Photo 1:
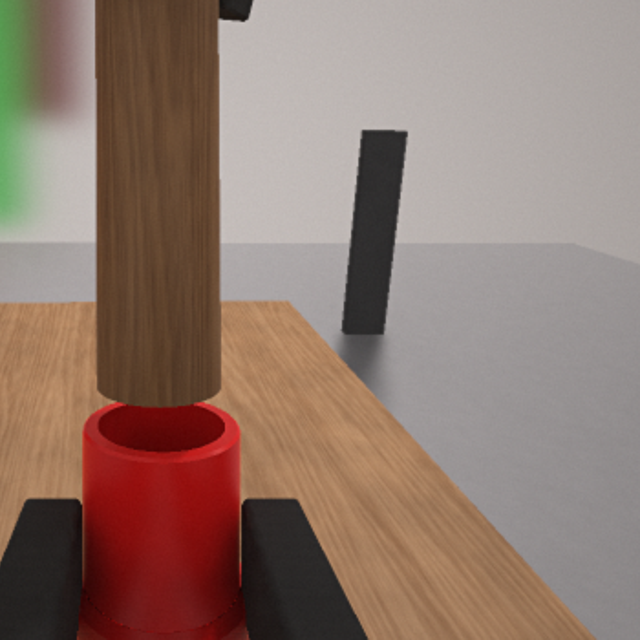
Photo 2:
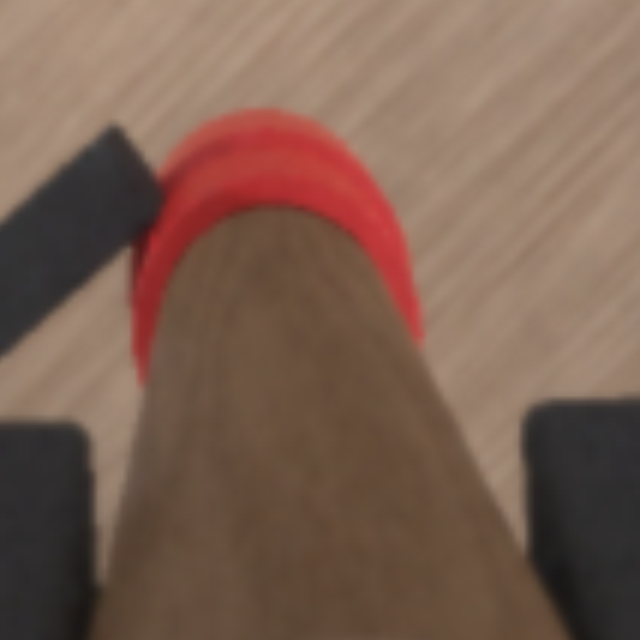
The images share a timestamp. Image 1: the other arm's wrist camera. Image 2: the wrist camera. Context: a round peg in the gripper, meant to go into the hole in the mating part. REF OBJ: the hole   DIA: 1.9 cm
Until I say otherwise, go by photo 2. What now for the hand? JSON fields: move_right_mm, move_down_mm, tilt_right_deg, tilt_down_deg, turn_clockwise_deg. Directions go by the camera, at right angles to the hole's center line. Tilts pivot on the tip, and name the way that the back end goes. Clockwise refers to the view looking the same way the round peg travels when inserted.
{"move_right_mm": 0.1, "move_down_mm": 0.4, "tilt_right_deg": 0, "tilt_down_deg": 0, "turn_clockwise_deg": 0}
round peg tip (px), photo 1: x=158, y=384
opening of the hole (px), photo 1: x=161, y=423
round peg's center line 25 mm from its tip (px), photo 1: x=157, y=217
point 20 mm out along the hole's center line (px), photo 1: x=161, y=288
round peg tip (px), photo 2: x=278, y=340
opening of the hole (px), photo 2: x=276, y=332
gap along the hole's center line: 5.7 mm
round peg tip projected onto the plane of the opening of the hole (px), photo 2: x=276, y=326
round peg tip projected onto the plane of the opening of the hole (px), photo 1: x=158, y=422

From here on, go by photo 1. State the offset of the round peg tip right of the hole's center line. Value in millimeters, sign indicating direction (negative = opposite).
-0.4

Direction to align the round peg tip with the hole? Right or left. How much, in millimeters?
right, 0.4 mm
